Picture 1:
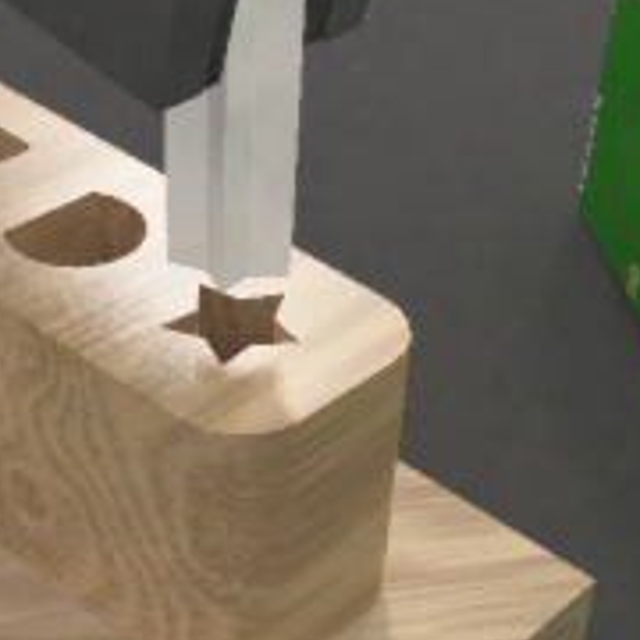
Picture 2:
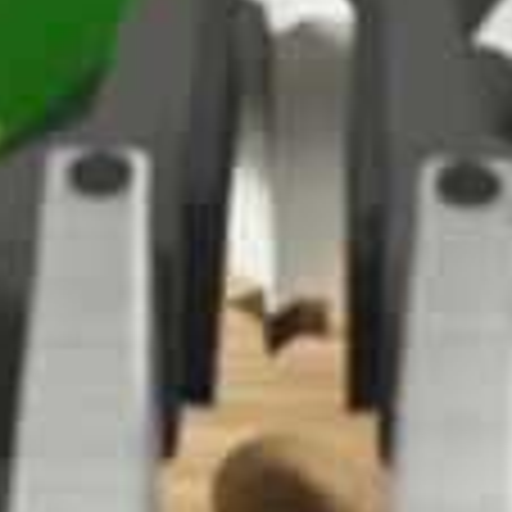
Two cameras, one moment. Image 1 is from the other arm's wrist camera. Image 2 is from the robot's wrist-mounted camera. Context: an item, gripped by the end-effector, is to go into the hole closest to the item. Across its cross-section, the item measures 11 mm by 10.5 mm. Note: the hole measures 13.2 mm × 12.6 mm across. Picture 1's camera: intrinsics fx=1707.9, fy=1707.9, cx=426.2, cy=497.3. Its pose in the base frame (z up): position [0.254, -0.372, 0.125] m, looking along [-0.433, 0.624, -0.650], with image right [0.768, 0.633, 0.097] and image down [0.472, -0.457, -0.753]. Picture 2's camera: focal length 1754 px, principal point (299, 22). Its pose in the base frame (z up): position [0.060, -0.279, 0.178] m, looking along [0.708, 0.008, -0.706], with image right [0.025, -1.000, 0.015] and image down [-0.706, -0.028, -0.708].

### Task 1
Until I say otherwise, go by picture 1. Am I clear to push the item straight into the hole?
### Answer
Yes. It's lined up and straight, so guide it straight in.
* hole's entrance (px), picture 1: (233, 322)
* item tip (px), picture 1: (231, 258)
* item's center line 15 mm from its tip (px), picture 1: (235, 107)
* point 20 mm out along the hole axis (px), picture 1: (239, 127)
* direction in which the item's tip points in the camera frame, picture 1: [-0.10, 0.75, 0.65]
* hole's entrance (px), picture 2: (291, 305)
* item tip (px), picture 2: (291, 269)
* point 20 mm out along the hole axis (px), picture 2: (293, 177)
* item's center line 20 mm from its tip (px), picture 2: (294, 134)
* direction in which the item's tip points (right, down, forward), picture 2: [-0.01, 0.71, 0.71]
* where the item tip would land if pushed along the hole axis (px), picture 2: (291, 309)
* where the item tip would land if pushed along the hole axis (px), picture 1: (229, 319)
